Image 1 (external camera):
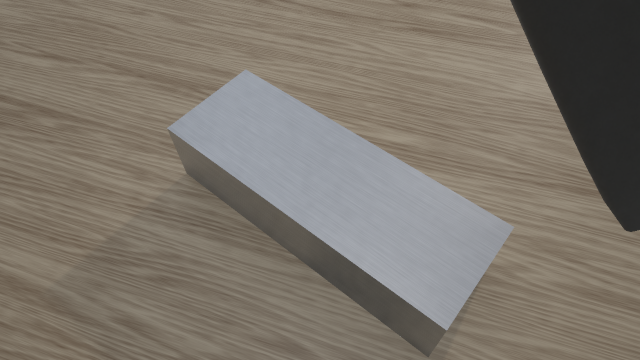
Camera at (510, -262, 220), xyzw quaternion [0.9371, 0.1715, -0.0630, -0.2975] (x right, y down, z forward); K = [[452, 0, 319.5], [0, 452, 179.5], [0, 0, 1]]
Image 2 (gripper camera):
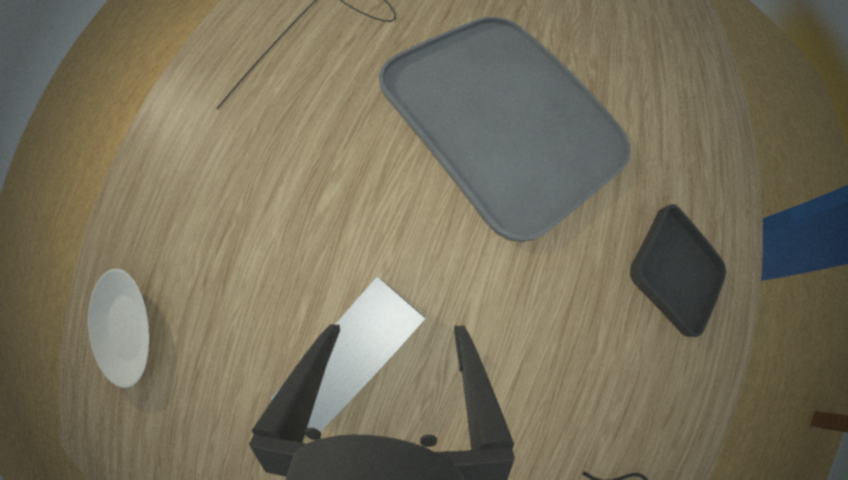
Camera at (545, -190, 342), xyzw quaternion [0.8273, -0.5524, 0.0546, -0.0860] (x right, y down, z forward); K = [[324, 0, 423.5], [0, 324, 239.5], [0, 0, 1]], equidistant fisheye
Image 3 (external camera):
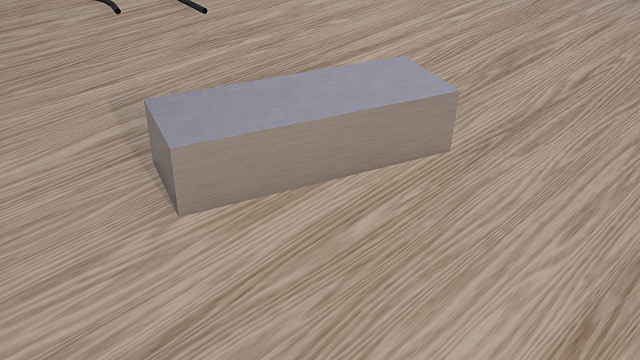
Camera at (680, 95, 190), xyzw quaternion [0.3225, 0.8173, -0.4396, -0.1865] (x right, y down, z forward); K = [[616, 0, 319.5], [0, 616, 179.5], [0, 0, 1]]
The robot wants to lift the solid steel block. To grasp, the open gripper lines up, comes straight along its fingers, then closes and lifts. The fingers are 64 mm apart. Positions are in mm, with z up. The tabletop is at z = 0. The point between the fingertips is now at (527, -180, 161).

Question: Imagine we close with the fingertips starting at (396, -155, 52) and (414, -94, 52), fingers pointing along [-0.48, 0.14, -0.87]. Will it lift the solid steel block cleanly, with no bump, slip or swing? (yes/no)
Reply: no
